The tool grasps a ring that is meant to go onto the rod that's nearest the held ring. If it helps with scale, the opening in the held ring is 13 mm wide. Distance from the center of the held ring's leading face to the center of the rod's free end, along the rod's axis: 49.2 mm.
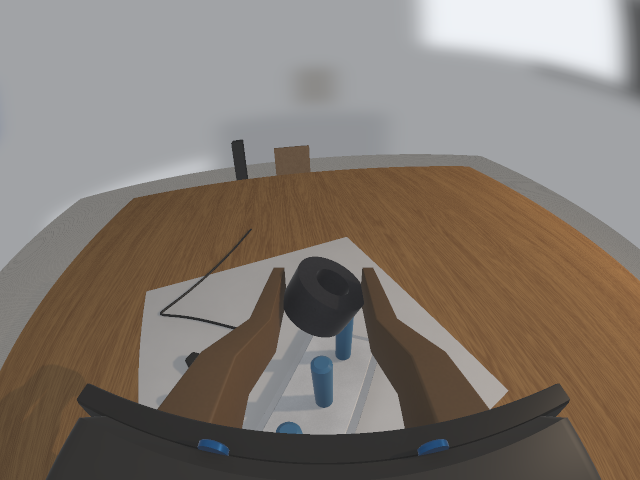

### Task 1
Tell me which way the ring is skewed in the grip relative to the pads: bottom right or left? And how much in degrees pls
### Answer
left, 26°
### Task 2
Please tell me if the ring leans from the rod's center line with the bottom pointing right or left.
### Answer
left
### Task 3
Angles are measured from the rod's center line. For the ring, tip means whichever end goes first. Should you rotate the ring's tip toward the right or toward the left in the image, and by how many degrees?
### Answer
Toward the right, 28°
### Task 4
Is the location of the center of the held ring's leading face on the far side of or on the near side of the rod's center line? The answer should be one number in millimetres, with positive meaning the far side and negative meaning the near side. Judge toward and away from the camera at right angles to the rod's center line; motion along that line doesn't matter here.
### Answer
-5.6
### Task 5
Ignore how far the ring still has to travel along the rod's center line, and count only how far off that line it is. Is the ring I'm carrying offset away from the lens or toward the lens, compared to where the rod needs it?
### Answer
It's offset toward the lens.
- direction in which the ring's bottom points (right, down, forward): [-0.44, 0.78, 0.44]
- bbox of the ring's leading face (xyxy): [282, 284, 344, 337]
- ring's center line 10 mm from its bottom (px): x=326, y=292
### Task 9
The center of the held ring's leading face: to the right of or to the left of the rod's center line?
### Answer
left
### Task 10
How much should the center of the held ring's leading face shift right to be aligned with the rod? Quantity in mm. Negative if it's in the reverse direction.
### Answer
1.3
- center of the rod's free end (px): x=321, y=362
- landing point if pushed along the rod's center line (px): x=319, y=371
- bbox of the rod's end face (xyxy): [313, 356, 329, 369]
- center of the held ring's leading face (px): x=314, y=309
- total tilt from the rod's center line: 28°
